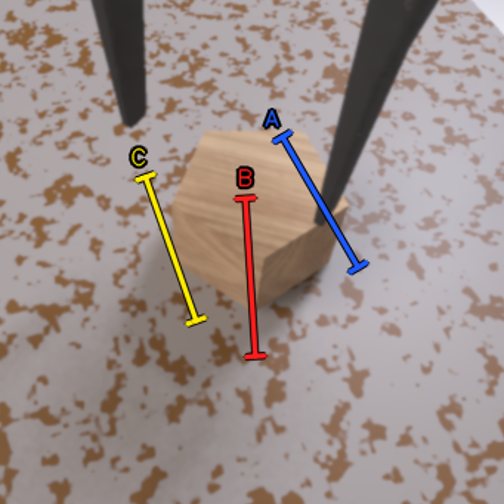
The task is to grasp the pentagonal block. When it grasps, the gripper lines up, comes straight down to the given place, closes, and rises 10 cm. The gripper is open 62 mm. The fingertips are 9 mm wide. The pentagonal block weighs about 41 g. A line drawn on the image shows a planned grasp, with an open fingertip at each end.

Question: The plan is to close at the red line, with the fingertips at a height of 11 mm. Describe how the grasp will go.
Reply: A finger hits the pentagonal block on the way in.
